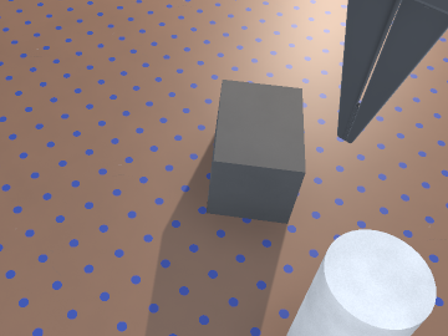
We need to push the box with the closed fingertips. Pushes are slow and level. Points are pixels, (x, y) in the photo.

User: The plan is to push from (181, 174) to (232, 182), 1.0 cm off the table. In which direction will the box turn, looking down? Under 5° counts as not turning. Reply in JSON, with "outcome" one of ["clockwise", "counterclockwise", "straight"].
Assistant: {"outcome": "counterclockwise"}
